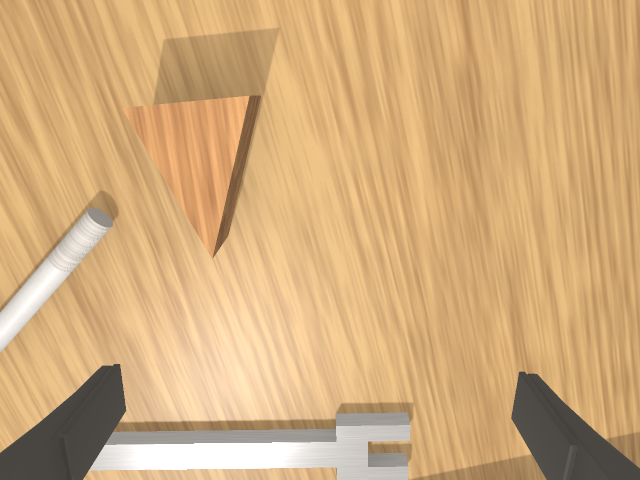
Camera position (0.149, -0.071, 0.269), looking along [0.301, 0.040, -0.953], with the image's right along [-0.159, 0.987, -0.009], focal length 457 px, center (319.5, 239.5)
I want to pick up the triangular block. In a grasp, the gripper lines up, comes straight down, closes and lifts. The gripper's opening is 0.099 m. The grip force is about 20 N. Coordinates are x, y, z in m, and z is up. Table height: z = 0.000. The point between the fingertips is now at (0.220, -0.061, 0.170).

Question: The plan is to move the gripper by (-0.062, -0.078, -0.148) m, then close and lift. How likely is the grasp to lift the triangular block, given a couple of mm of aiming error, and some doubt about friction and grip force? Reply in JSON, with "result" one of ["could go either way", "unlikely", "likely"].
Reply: {"result": "could go either way"}
